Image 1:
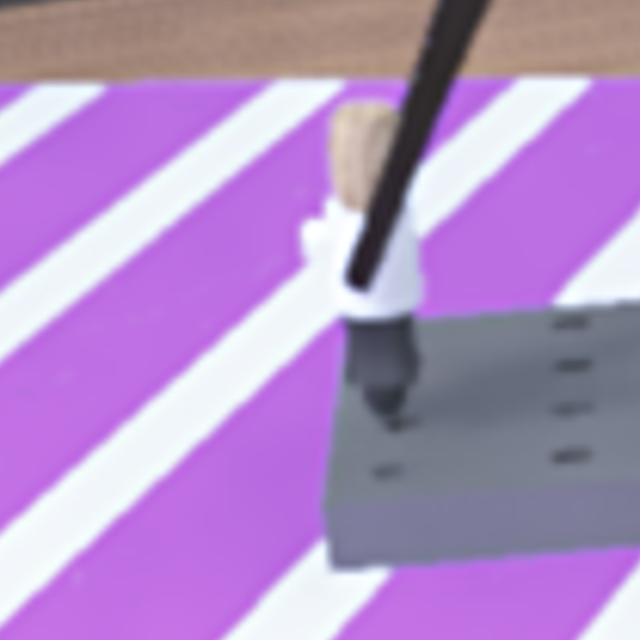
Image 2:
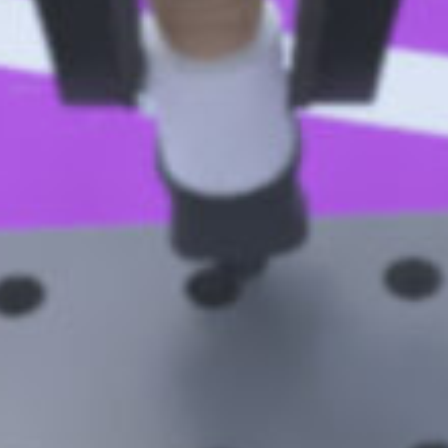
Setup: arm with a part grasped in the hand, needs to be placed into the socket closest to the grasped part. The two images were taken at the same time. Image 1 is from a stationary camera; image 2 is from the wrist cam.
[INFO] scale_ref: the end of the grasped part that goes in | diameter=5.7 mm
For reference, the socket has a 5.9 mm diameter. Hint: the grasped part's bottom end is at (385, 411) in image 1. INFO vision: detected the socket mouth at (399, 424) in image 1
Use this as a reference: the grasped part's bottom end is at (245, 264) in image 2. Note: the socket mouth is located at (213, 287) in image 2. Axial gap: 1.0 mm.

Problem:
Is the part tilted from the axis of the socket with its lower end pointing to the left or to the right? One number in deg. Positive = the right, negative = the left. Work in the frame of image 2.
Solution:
3.8
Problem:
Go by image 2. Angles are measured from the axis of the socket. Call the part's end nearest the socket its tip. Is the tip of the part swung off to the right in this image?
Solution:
Yes.
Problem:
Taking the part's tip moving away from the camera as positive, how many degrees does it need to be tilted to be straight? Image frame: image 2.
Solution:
-2.5°
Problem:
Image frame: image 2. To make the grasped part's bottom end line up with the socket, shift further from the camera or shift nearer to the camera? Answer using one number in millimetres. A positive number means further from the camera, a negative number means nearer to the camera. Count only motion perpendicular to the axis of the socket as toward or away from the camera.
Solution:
-1.8
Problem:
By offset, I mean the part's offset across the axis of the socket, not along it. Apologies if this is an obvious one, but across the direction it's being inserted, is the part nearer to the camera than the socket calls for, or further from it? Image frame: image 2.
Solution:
further
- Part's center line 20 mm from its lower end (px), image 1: (375, 272)
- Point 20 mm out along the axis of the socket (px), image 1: (382, 283)
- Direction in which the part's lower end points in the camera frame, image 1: [0.03, 0.88, 0.48]
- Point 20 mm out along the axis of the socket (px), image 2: (203, 130)
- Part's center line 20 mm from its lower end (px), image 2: (223, 113)
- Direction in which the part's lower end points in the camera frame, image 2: [0.11, 0.59, 0.80]
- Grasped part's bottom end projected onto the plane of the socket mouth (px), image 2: (245, 272)
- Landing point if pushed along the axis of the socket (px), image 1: (386, 418)
